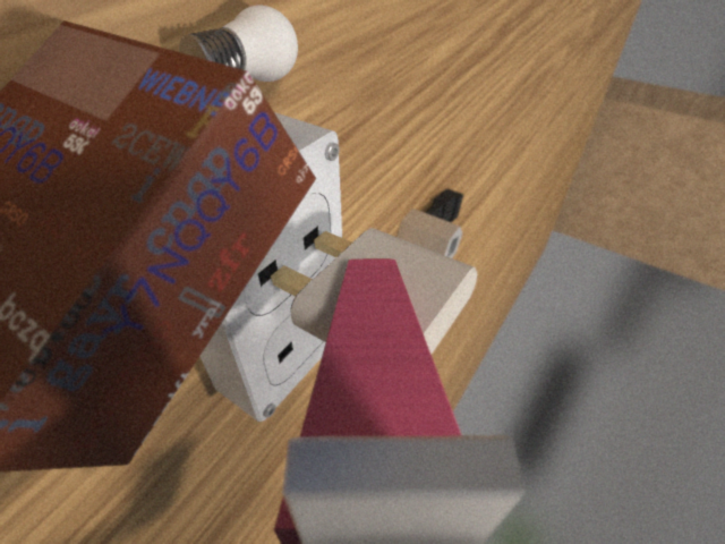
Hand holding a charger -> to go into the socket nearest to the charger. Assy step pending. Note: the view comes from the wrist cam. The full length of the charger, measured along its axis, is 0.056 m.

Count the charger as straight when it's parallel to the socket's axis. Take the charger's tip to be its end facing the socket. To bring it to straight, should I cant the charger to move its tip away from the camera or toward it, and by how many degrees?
Tip toward the camera, 2°
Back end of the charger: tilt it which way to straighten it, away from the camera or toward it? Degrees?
Away from the camera, 2°
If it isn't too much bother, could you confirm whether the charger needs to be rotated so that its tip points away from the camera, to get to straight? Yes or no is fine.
No
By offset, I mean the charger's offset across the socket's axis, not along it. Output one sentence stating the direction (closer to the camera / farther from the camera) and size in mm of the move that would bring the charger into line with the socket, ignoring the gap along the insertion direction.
Move it 2.2 mm closer to the camera.
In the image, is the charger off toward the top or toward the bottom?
Top
